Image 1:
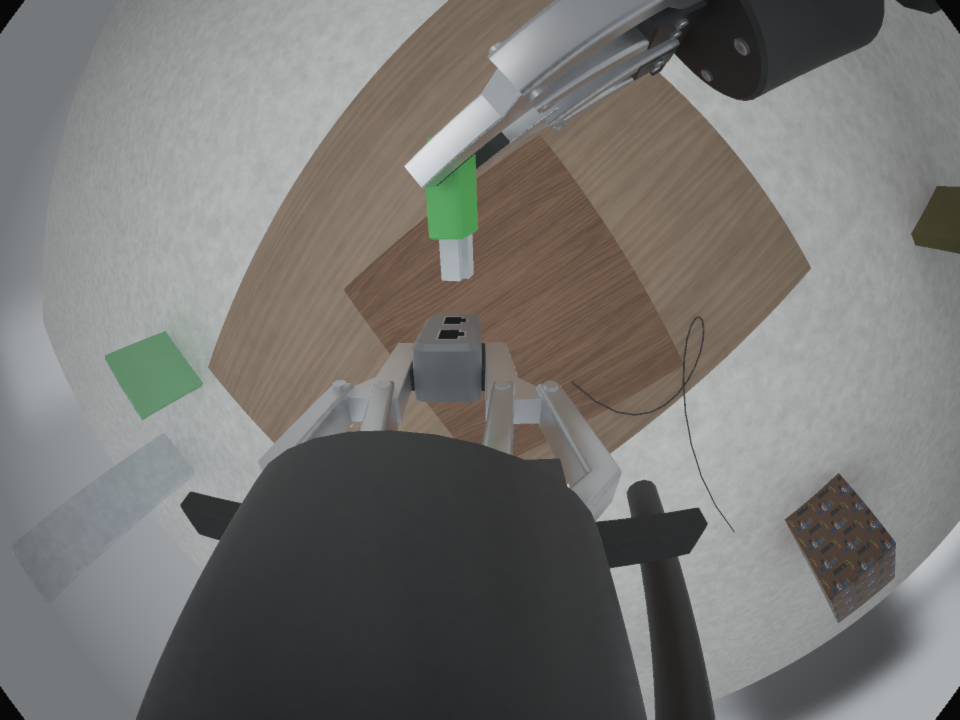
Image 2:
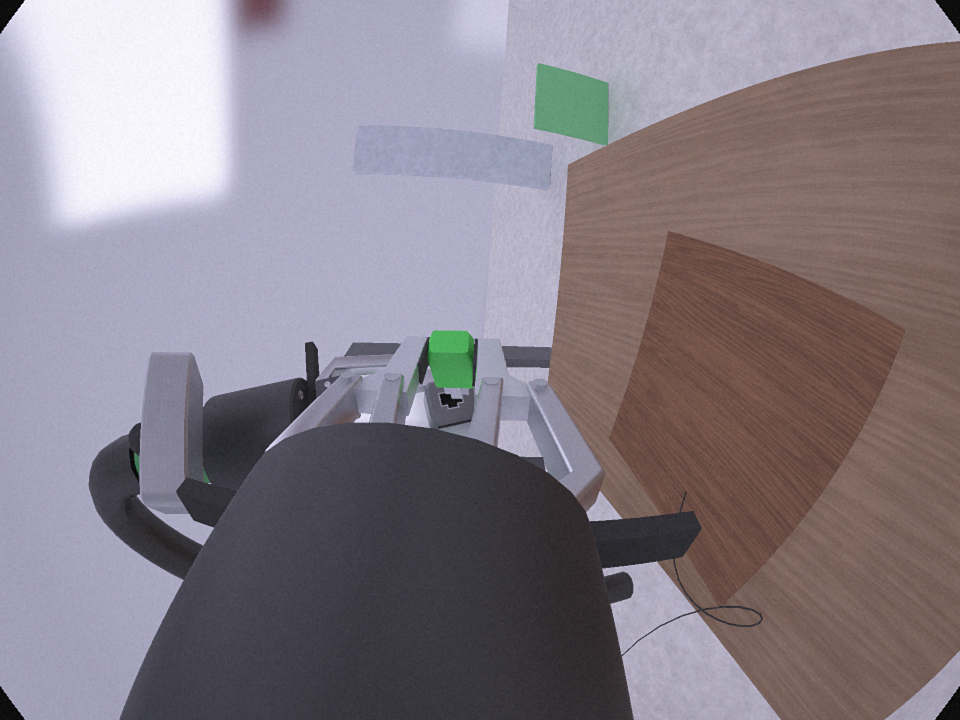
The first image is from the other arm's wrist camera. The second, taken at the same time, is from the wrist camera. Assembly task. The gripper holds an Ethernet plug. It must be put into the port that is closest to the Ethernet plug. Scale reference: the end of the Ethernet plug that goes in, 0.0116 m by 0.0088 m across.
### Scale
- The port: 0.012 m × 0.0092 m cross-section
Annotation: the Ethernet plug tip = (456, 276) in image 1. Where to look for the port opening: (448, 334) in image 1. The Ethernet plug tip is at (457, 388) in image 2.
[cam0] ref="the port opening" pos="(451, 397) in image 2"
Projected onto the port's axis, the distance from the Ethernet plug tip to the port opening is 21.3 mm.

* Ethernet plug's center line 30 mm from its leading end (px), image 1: (452, 191)
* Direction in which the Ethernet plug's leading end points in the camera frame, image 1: [0.03, 0.86, 0.51]
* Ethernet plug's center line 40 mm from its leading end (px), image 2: (451, 351)
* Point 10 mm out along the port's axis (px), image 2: (452, 391)
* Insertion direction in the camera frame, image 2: [-0.17, 0.45, 0.88]
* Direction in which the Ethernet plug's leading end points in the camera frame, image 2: [0.01, 0.44, 0.90]
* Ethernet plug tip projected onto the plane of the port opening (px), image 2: (453, 403)
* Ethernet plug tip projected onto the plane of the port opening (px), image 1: (457, 333)
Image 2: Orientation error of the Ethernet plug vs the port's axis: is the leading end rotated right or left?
Right
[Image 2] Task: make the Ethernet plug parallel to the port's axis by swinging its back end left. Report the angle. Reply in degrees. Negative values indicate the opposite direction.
-10
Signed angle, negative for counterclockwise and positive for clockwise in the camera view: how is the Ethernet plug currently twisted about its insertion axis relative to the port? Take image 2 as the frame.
17°
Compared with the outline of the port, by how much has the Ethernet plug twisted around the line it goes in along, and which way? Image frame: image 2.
Clockwise, 17°.
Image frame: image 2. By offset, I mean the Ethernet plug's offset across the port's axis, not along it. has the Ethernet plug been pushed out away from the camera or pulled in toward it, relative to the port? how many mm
pulled in toward the camera, 2.6 mm
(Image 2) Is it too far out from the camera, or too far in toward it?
Too far in toward the camera, 2.6 mm.
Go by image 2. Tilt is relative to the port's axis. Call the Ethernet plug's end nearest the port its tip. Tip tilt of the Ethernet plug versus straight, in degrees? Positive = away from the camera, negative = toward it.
+3°
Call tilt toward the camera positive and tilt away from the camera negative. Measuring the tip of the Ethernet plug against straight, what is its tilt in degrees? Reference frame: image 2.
-3°
